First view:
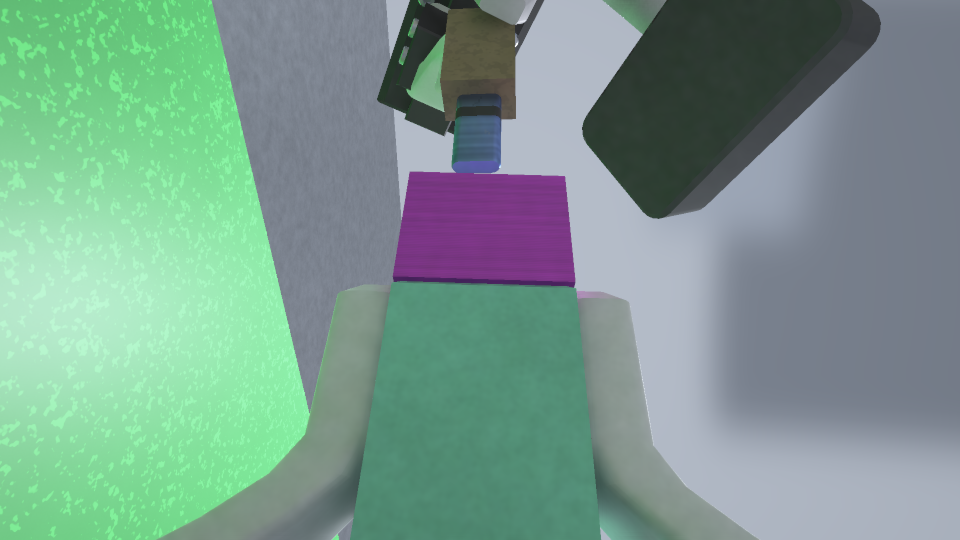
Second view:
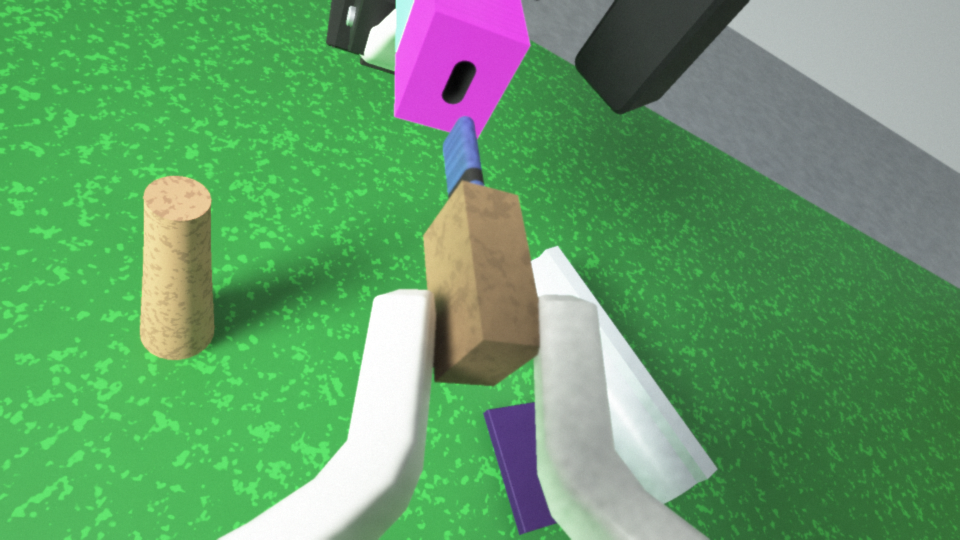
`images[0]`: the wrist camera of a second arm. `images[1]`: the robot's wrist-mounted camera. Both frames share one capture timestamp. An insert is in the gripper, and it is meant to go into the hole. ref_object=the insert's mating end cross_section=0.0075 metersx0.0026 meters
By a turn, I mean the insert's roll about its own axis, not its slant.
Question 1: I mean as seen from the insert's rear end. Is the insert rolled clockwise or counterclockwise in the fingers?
clockwise
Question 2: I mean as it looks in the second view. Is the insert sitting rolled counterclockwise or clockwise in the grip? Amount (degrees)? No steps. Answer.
27.9° clockwise
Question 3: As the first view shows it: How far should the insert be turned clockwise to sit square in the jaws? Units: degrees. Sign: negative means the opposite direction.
27.9
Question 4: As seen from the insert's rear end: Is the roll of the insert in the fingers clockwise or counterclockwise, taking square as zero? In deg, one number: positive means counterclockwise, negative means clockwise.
-27.9
